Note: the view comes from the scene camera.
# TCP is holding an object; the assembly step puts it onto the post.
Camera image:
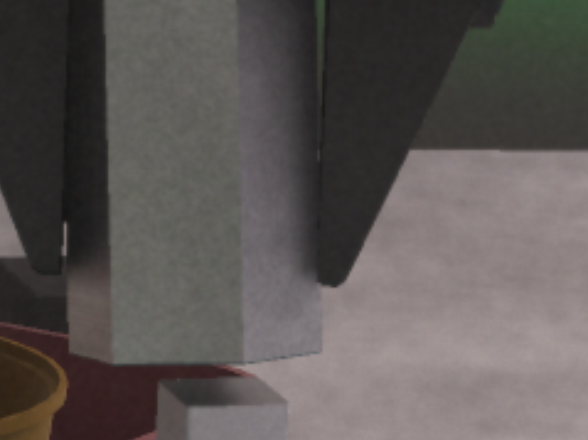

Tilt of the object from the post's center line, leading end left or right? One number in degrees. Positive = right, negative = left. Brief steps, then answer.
Leading end at (195, 353)
30 mm back along its center line: (190, 97)
If it were straight, that would be at (207, 101)
The difference has a component of 18.0 px left
At about 8.65 px/mm, that's 18.0 / 8.65 = 2.1 mm
Its rear end leans asin(2.1 / 30) = 4° that way, so its leading end points right
=> 4
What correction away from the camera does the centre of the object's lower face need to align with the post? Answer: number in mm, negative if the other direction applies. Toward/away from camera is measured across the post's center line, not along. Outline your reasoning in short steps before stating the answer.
Leading end at (195, 353), post at (223, 391)
Gap along the axis ≈ 4.7 mm
Pushed straight on, it lands at (193, 392)
Its miss has a component of 2.0 px toward the camera
Scale that way ≈ 2.15 px/mm
Offset = 2.0 / 2.15 = 0.9 mm
=> 0.9
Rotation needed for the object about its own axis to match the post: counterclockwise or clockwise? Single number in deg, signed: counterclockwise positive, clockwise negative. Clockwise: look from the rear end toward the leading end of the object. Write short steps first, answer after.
Across its leading end, its midline runs from (90, 360) to (297, 347)
Matched to the post, that would run from (87, 359) to (300, 348)
So it's rolled about 5° counterclockwise
=> -5
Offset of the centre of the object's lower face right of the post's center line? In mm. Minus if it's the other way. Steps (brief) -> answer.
Leading end at (195, 353), post at (223, 391)
Gap along the axis ≈ 4.7 mm
Pushed straight on, it lands at (193, 392)
Its miss has a component of 29.7 px left
Scale that way ≈ 8.5 px/mm
Offset = 29.7 / 8.5 = 3.5 mm
=> -3.5
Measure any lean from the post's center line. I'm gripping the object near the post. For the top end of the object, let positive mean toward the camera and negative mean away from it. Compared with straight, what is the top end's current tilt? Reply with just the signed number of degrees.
-8
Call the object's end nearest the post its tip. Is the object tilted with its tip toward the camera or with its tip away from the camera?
It's tilted 8° with its tip toward the camera.
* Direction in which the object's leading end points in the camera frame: [0.01, 0.99, 0.10]
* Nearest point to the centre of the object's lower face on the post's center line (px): (225, 353)
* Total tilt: 9°
